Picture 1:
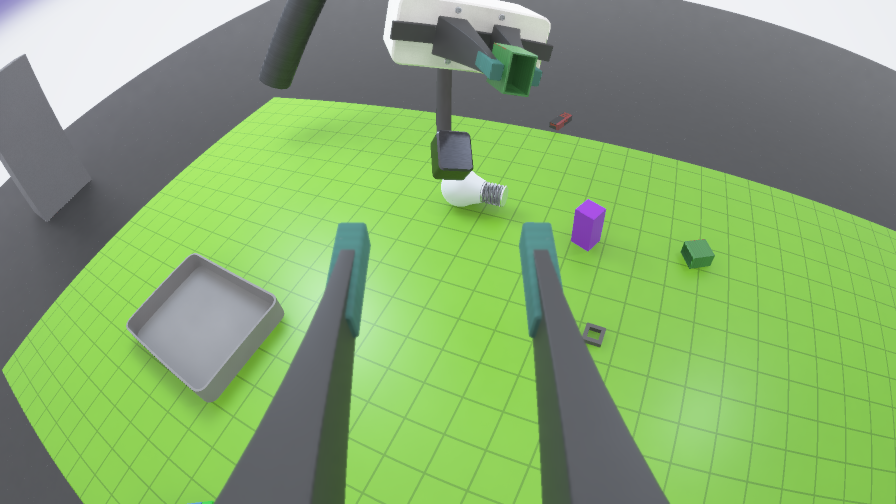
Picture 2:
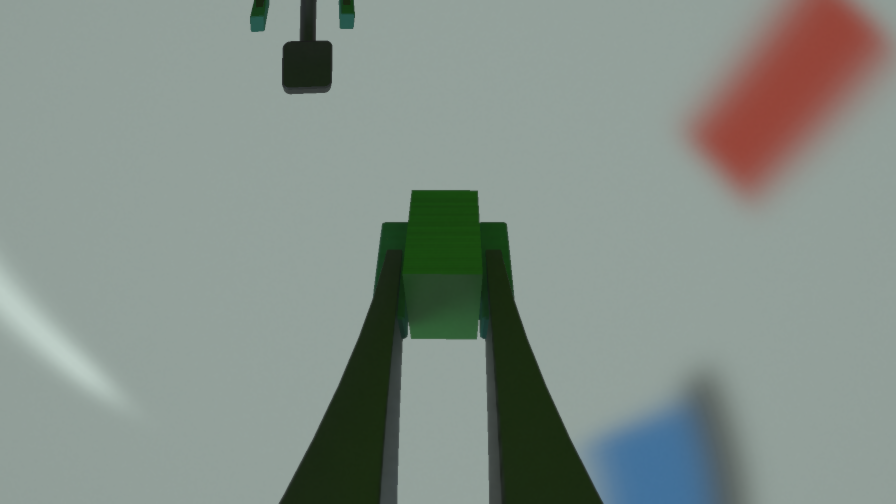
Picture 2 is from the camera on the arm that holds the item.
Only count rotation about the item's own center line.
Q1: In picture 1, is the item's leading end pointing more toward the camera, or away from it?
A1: toward

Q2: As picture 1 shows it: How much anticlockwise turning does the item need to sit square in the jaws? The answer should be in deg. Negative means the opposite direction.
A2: 0
